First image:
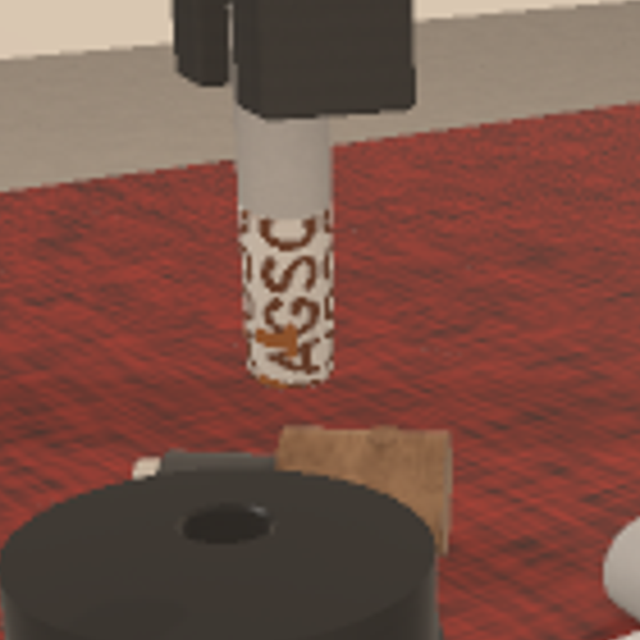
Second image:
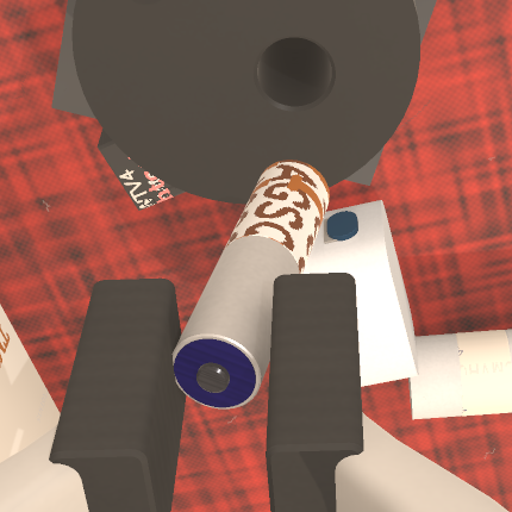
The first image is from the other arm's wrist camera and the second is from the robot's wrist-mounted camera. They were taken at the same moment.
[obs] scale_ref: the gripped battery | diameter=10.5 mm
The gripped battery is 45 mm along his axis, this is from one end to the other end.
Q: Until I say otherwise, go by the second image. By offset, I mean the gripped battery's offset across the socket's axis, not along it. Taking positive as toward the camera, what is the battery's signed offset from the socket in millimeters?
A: -9 mm

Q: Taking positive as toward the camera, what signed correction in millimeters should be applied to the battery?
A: +9 mm

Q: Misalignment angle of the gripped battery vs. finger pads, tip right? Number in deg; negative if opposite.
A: 10.8

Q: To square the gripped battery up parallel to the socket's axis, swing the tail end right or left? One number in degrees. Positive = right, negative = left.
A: 11.0

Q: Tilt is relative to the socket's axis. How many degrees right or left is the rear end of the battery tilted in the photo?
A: 11.0° left.

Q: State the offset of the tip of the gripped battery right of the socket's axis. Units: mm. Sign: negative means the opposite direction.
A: 0

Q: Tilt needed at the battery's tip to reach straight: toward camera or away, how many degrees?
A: Toward, 2.9°

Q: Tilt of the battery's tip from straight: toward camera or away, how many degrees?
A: Away, 2.9°
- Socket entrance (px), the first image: x=226, y=523
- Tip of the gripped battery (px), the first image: x=291, y=369
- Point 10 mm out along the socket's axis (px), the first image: x=221, y=447
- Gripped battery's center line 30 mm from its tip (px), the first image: x=282, y=130
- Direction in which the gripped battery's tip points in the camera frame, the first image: [-0.05, 0.78, 0.63]
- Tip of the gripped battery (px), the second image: x=294, y=191
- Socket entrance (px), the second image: x=294, y=74
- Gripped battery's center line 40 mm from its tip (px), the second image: x=223, y=353
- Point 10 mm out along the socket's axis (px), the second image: x=293, y=104
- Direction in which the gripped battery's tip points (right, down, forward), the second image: [0.18, -0.56, 0.81]
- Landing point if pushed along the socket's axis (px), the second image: x=295, y=128
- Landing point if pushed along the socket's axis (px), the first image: x=297, y=511
